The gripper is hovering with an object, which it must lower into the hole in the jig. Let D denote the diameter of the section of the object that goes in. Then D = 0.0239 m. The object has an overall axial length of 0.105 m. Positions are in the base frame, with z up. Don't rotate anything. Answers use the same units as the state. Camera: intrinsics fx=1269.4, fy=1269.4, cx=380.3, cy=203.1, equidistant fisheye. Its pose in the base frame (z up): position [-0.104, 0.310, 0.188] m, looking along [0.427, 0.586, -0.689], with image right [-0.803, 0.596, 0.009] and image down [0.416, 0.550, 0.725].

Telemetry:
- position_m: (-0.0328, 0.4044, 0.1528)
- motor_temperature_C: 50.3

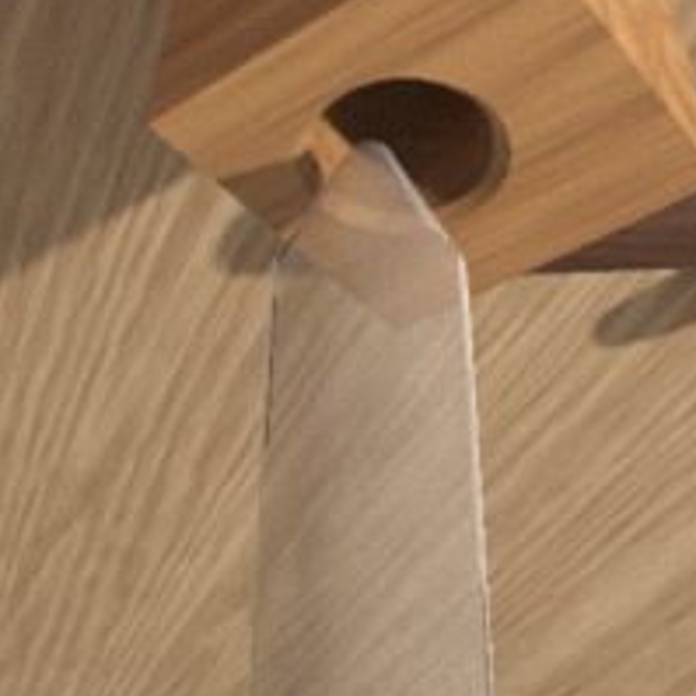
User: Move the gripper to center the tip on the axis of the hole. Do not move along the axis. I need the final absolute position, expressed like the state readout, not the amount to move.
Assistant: (-0.0353, 0.4090, 0.1528)
